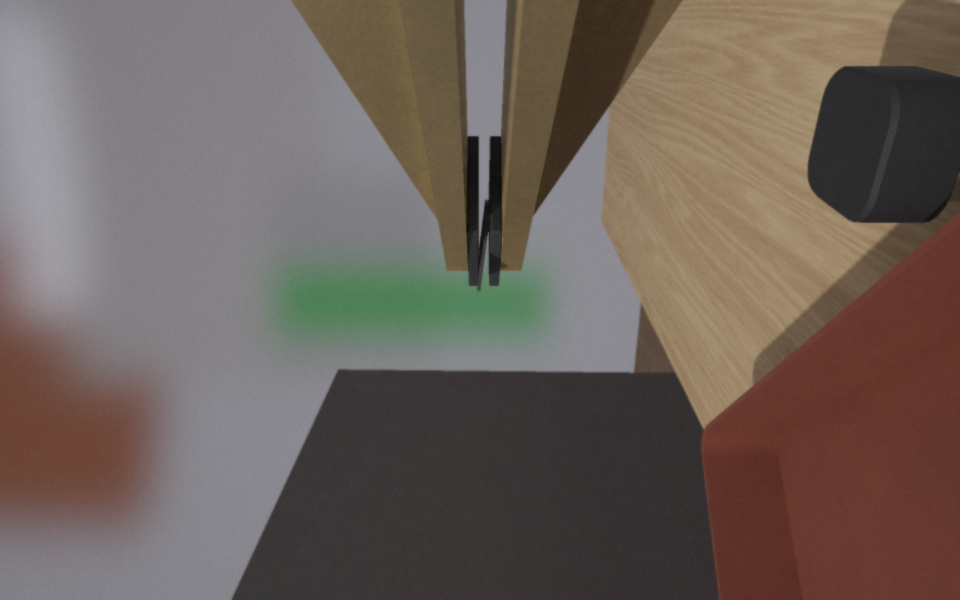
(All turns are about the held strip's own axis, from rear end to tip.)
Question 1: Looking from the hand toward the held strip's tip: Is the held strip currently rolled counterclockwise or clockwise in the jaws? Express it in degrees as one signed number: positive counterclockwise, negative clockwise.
-7
